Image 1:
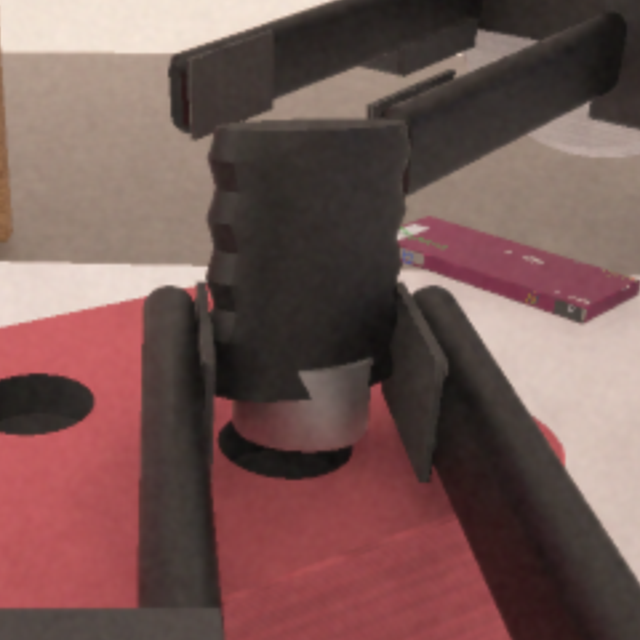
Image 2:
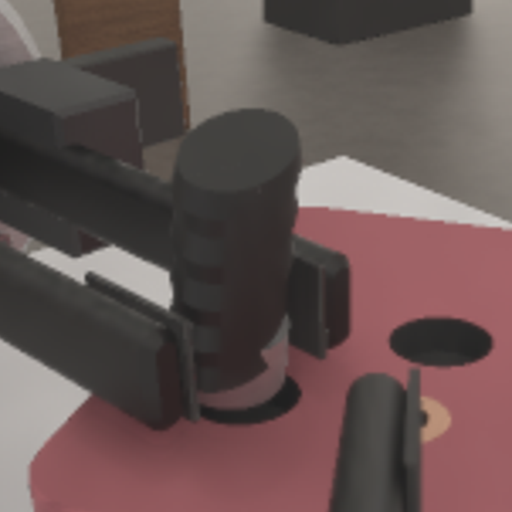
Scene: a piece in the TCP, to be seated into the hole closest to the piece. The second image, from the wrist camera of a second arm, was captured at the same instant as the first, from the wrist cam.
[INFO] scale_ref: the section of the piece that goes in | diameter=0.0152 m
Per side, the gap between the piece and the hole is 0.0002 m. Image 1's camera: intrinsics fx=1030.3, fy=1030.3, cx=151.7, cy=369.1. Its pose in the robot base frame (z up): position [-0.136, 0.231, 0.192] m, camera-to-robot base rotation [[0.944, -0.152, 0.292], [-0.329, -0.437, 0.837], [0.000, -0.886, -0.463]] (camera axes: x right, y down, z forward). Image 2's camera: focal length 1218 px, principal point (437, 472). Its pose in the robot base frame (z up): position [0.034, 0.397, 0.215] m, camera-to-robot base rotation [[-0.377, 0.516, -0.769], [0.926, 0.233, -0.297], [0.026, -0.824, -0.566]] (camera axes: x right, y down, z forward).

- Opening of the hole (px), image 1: (284, 442)
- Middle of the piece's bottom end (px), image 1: (299, 427)
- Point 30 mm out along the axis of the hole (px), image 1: (302, 190)
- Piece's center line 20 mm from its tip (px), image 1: (307, 252)
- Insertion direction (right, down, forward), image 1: [0.00, 0.89, 0.46]
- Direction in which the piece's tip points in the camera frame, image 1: [0.00, 0.95, 0.30]
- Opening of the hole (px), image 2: (243, 394)
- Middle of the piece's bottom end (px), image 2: (227, 375)
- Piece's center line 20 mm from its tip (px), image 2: (234, 246)
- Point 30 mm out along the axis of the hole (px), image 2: (228, 183)
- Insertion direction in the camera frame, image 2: [-0.03, 0.82, 0.57]
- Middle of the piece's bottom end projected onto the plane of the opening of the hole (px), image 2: (229, 394)
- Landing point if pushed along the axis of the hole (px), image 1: (297, 449)

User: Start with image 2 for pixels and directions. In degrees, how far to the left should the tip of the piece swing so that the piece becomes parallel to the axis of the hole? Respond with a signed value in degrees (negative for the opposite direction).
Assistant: -6

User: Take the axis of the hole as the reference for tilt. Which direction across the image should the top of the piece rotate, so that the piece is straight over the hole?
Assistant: Left

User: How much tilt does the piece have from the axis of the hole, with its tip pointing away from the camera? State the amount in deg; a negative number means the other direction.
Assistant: 8

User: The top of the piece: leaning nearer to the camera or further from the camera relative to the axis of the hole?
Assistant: Nearer

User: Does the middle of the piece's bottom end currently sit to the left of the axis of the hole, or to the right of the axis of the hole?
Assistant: Left

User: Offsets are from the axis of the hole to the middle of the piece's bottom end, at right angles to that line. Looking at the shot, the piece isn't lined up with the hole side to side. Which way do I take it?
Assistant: Right
